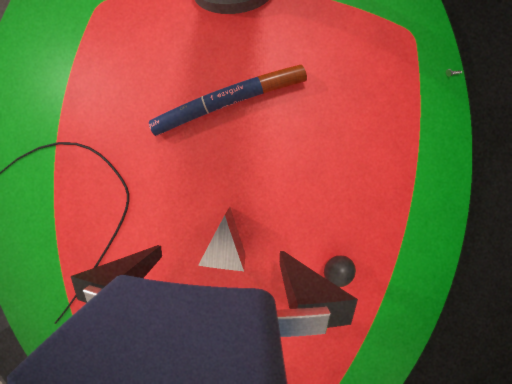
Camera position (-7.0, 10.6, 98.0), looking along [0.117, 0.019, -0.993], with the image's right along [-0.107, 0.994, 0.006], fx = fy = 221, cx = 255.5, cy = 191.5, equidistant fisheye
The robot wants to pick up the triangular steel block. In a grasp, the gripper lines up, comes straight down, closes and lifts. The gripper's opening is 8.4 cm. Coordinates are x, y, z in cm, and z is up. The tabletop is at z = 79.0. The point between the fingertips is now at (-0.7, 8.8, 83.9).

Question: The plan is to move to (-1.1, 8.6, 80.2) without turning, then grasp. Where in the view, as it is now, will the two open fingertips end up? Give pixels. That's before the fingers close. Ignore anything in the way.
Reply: (176, 231) and (273, 235)

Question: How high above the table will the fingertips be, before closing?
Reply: 1.2 cm

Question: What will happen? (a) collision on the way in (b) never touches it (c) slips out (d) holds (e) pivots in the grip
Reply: d
